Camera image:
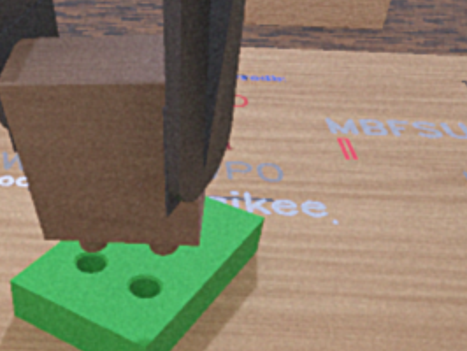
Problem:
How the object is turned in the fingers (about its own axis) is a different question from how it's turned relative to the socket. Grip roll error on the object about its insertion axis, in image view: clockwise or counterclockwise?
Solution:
counterclockwise
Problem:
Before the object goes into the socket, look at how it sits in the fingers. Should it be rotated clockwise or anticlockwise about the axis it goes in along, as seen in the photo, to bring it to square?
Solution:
It should be rotated clockwise.
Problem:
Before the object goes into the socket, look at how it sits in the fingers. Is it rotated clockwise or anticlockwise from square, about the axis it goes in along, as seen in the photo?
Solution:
It's rotated anticlockwise from square.
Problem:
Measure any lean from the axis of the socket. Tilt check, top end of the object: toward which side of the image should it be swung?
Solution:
Right
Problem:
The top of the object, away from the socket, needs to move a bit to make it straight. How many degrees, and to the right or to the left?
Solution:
8° to the right
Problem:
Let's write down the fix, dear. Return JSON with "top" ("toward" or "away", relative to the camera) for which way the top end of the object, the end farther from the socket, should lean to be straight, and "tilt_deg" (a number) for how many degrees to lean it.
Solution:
{"top": "away", "tilt_deg": 11}
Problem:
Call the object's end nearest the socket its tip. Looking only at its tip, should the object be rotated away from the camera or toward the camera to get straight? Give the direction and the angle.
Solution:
Toward the camera, 11°
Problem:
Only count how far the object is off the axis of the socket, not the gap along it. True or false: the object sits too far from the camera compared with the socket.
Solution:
False
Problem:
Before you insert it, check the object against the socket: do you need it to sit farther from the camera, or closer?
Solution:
Farther
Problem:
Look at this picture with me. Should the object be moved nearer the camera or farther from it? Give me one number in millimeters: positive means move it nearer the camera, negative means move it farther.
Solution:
-6 mm
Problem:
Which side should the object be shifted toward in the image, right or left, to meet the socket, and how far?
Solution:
Left, 3 mm
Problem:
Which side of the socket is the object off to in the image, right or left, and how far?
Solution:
Right, 3 mm
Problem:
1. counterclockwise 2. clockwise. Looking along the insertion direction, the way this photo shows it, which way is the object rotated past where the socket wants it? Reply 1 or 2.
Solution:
1
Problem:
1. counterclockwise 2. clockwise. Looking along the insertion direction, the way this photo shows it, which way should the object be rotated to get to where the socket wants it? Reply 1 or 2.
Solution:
2
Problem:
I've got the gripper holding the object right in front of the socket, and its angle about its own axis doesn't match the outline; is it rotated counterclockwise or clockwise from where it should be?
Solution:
It's rotated 24° counterclockwise from where it should be.
